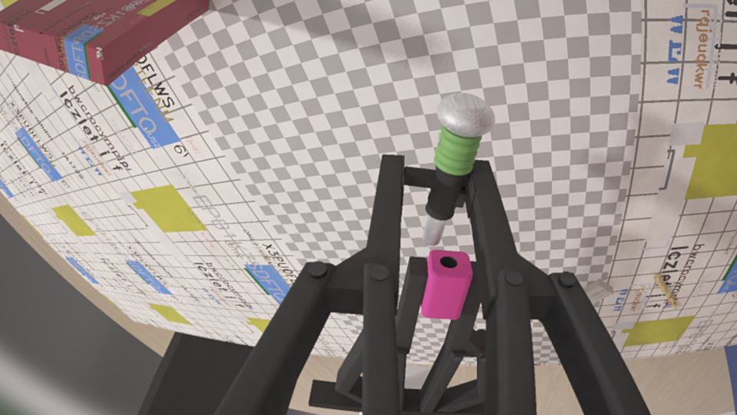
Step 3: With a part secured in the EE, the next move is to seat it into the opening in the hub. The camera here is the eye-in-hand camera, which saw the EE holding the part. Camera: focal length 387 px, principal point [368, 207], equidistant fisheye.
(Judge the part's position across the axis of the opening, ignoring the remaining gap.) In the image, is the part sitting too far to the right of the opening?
No

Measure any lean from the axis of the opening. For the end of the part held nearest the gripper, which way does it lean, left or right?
right

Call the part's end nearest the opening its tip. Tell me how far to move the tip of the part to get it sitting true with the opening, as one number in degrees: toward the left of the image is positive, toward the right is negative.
-5°

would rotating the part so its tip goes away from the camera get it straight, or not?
no

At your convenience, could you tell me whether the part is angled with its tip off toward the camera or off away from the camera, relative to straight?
Away

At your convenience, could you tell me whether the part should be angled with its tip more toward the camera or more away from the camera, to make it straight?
Toward
